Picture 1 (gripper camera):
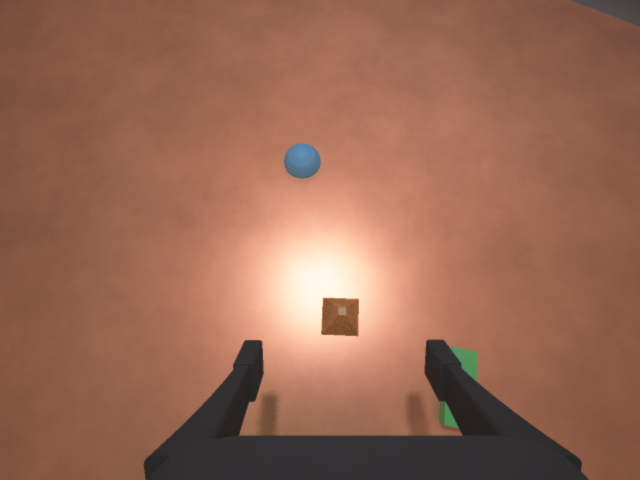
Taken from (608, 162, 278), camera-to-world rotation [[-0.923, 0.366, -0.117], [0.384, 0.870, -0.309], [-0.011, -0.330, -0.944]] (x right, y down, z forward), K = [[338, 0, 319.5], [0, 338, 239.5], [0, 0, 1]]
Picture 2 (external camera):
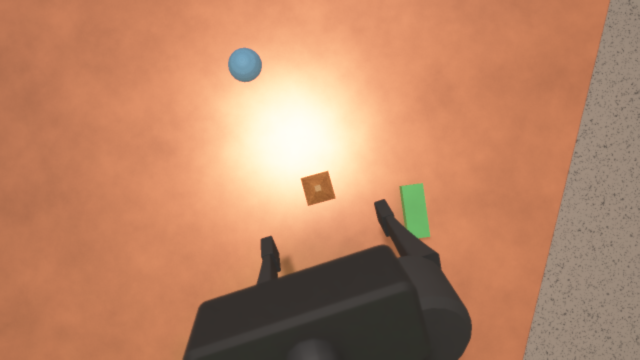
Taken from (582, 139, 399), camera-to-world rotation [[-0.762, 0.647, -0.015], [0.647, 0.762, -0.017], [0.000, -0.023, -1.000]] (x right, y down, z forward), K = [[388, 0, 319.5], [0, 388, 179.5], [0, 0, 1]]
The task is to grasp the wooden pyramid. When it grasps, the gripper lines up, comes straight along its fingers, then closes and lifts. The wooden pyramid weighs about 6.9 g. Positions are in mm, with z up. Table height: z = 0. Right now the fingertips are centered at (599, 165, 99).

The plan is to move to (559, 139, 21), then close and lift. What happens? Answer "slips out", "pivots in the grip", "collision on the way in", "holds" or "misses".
holds

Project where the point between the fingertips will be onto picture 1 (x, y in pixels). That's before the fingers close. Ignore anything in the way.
(371, 302)

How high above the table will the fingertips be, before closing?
21 mm
